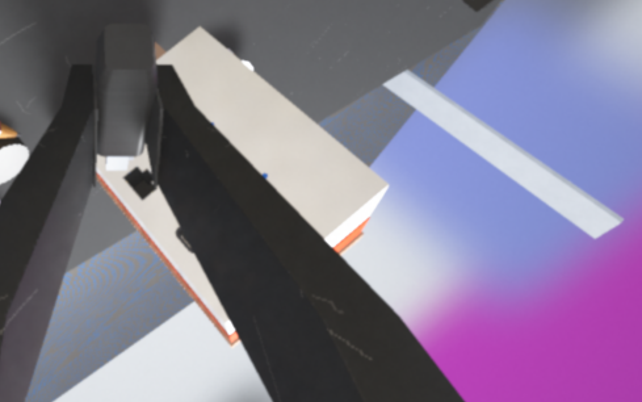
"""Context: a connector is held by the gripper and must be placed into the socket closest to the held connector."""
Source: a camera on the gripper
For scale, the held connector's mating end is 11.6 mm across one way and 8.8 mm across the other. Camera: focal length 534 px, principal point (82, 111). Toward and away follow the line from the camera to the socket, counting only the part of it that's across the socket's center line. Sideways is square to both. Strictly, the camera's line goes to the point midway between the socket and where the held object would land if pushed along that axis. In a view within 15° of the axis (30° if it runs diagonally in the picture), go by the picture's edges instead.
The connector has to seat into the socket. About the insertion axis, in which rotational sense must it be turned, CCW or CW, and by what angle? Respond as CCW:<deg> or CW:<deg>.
CCW:35.0
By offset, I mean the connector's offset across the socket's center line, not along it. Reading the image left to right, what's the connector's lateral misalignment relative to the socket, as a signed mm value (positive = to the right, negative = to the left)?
-2.4 mm
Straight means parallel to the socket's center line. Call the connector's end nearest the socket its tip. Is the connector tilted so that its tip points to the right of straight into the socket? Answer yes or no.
no
